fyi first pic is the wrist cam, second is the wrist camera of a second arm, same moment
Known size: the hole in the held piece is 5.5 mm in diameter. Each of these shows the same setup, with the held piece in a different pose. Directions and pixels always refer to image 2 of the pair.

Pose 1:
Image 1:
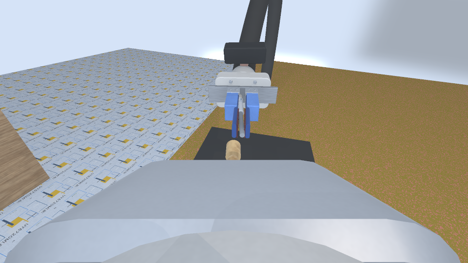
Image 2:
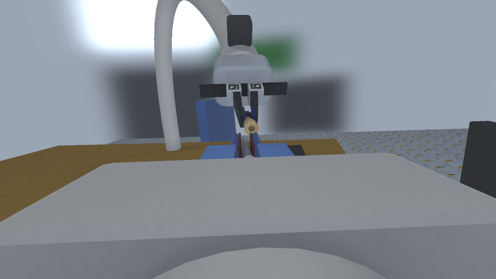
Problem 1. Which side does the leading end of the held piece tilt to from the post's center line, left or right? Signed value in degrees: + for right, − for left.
-1
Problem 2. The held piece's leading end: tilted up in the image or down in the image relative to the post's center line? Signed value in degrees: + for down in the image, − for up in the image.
0
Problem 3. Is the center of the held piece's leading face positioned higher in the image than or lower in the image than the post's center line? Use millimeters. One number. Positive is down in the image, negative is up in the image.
-5.5
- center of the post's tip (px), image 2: (243, 141)
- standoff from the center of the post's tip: 22.9 mm

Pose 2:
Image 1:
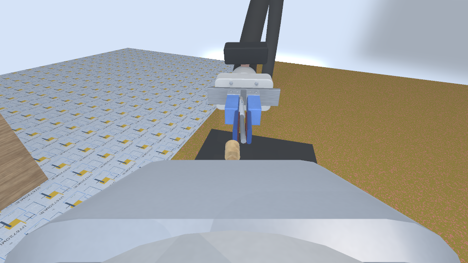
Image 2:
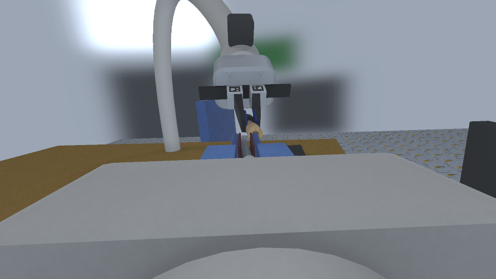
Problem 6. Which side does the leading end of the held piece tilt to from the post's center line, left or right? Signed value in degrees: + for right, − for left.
0
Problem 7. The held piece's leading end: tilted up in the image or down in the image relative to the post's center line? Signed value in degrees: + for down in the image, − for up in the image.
0
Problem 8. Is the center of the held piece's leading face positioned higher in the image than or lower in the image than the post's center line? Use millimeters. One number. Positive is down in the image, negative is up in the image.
-3.3
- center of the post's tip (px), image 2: (243, 141)
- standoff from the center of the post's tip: 10.2 mm

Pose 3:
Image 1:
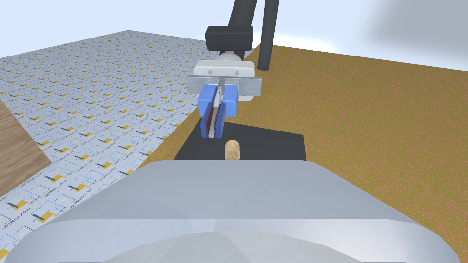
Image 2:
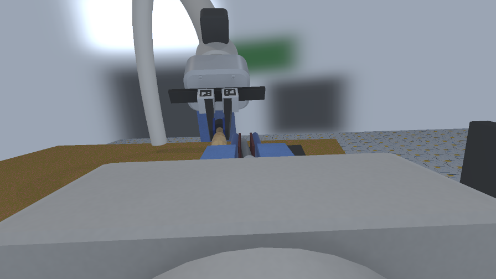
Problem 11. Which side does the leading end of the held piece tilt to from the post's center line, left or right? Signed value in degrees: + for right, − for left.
1
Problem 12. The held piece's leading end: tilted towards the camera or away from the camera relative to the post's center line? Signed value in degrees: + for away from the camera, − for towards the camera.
4
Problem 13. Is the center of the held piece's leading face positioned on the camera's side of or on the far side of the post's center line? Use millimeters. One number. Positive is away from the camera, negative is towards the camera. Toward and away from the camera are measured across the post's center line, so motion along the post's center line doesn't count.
5.7
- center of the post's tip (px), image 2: (243, 141)
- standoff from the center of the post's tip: 5.6 mm

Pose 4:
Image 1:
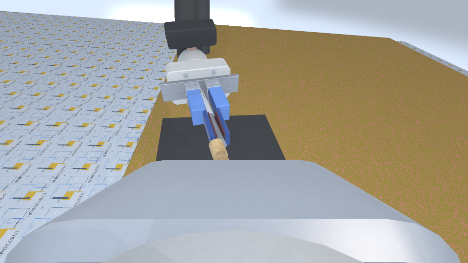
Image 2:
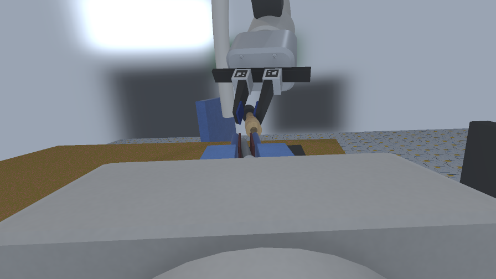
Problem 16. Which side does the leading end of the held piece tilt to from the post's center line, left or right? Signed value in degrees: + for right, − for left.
-2
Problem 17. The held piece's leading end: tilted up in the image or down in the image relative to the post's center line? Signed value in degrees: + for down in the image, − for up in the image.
5
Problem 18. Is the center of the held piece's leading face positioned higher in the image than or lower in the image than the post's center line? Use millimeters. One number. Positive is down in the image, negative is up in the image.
-7.9
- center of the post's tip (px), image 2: (243, 141)
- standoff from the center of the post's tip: 2.0 mm

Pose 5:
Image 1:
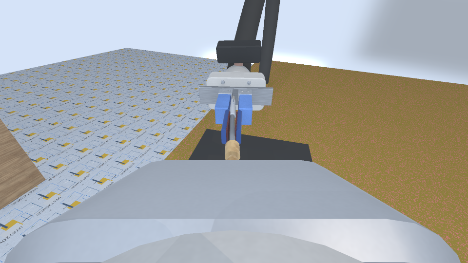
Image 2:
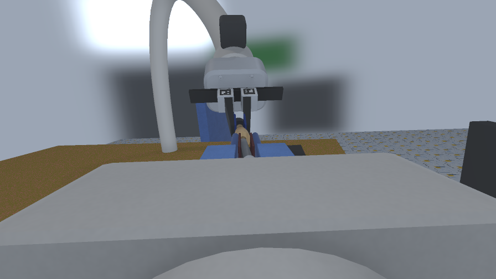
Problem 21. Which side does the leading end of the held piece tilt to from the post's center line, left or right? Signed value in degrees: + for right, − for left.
0
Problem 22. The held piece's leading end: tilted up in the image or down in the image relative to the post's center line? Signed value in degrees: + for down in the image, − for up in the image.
0
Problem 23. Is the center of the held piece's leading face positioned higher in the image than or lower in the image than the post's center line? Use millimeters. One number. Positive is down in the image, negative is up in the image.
-0.1
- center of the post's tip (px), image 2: (243, 141)
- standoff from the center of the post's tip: 5.7 mm
